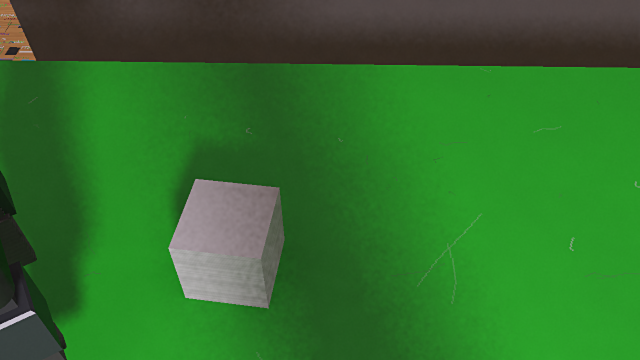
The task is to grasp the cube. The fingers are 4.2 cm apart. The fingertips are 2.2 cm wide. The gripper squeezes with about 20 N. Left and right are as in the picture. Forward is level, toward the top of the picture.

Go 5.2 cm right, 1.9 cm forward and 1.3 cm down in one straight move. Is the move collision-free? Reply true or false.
true
